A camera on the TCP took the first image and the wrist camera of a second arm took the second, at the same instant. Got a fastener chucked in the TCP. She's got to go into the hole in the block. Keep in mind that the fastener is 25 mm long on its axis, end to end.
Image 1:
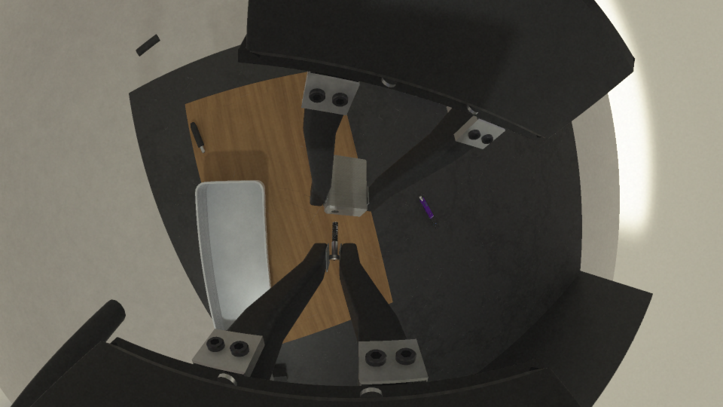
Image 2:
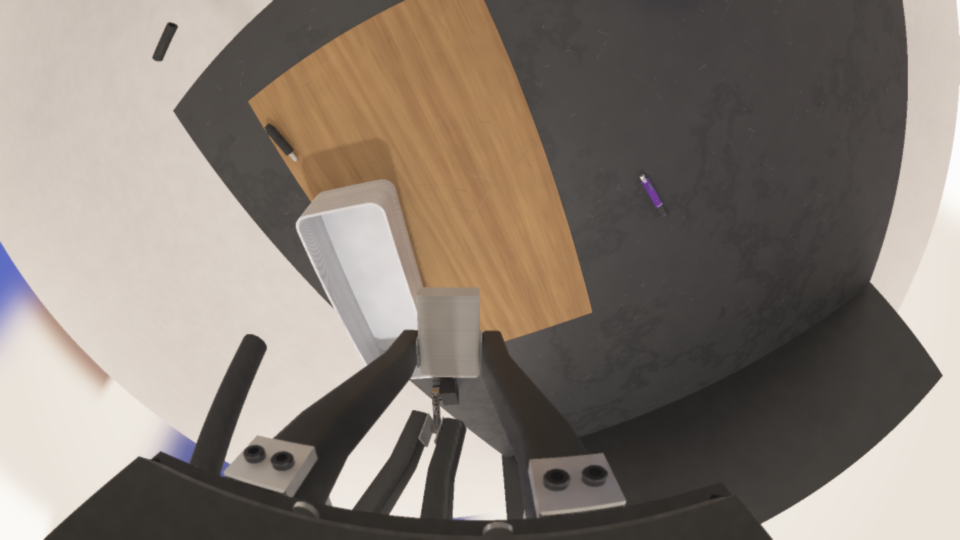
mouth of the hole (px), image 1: (335,211)
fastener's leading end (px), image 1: (335,222)
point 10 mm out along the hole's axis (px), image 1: (334,225)
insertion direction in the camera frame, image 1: [-0.01, -0.94, 0.35]
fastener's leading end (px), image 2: (435,390)
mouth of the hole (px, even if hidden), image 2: (436,370)
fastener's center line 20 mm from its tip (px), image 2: (437,422)
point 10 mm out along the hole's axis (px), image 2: (437,388)
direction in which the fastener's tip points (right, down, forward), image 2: [0.00, -0.98, -0.20]
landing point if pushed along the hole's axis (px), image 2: (434,374)
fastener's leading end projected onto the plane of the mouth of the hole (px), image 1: (335,209)

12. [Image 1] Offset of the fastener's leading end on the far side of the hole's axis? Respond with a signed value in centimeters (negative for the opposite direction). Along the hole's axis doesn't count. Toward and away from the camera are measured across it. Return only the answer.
-0.39

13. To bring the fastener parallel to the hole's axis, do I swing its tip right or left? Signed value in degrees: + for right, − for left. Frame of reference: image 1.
-0.1
